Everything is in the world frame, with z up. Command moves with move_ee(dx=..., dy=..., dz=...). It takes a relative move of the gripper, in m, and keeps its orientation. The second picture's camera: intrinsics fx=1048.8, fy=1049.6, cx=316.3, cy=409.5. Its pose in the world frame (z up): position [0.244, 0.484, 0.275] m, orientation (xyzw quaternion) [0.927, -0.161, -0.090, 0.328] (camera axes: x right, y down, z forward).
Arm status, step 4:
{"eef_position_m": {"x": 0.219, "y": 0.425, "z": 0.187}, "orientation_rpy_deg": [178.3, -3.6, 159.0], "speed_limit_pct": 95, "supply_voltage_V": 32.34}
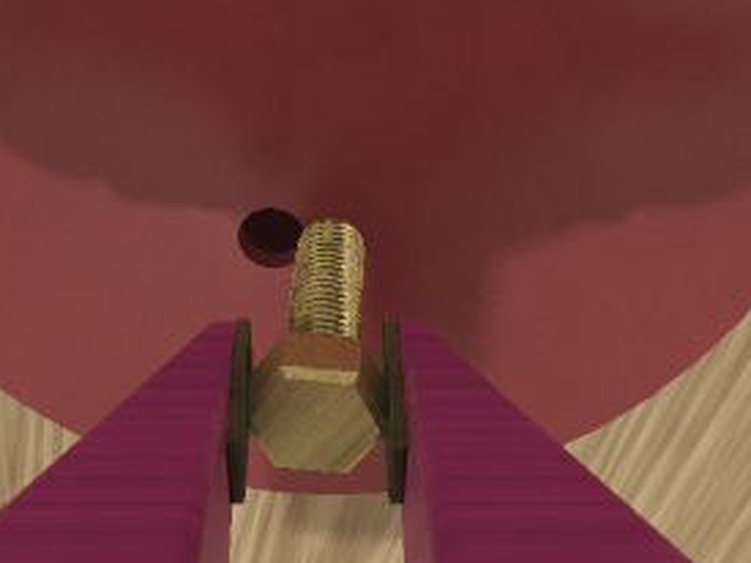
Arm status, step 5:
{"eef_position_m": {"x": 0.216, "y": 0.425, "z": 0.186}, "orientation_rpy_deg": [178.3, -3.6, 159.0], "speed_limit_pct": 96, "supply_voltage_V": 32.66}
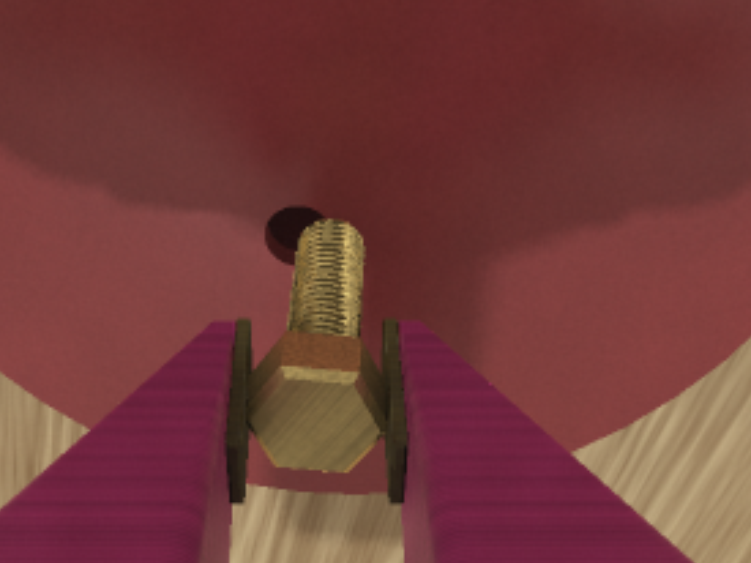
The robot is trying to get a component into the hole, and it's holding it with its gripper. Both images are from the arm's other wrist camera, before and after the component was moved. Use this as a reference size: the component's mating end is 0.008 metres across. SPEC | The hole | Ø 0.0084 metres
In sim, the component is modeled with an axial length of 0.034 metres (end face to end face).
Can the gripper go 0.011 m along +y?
move_ee(dx=0.000, dy=0.011, dz=0.000)

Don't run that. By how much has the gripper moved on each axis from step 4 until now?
{"x": -0.003, "y": 0.000, "z": -0.001}

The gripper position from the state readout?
{"x": 0.216, "y": 0.425, "z": 0.186}

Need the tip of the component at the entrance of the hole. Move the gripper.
move_ee(dx=-0.004, dy=0.001, dz=-0.002)
